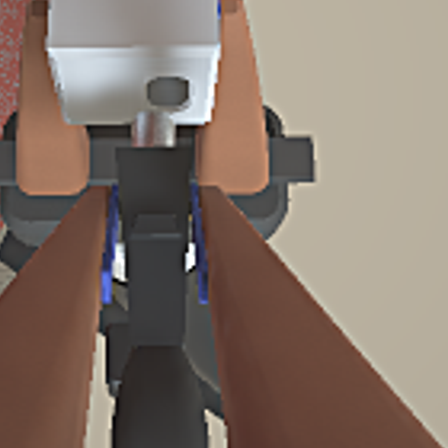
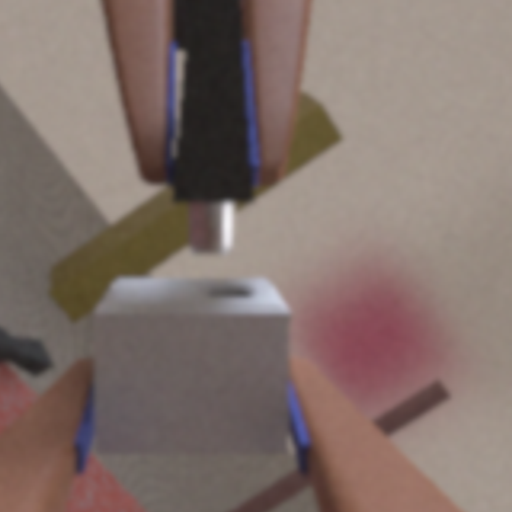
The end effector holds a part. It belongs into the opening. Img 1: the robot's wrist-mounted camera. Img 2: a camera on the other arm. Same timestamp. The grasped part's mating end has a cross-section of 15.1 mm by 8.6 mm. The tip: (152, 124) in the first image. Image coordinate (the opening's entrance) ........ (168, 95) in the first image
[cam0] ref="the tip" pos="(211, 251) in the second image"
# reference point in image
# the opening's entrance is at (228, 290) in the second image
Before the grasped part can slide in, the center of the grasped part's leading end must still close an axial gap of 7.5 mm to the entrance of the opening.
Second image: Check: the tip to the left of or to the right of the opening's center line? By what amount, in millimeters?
3.4 mm left

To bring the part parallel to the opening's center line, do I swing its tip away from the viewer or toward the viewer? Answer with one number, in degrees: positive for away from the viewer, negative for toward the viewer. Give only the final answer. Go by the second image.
0

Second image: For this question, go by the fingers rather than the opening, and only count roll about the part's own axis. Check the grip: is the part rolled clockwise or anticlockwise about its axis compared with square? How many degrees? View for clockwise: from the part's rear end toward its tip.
0°

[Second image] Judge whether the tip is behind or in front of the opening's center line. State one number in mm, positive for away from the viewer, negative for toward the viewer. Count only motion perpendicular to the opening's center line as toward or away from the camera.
1.4

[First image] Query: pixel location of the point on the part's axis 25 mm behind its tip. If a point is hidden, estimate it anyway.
(155, 239)

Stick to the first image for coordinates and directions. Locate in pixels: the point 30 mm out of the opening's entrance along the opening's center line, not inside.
(171, 229)

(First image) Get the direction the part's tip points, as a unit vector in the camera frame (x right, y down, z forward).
[-0.01, -0.88, 0.47]

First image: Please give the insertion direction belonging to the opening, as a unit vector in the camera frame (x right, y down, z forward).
[0.00, -0.89, 0.47]

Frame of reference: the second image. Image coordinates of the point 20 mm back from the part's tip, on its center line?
(212, 146)

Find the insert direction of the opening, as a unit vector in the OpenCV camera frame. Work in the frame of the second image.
[0.00, 0.99, 0.12]

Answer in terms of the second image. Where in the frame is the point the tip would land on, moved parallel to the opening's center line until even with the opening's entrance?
(210, 289)

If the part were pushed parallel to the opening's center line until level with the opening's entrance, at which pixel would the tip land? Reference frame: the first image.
(152, 92)
